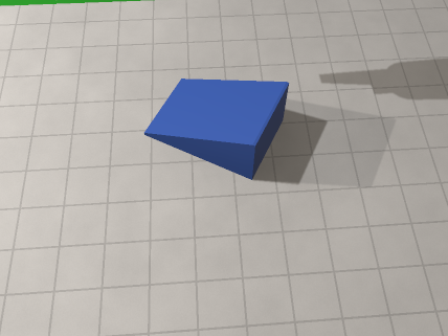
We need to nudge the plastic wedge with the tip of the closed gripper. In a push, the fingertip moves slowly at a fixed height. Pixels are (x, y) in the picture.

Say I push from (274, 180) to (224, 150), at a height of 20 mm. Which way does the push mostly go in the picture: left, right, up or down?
left

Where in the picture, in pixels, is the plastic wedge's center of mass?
(230, 121)

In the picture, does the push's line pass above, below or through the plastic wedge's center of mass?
Below it

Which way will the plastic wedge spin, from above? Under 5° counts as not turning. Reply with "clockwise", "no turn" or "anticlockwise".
clockwise
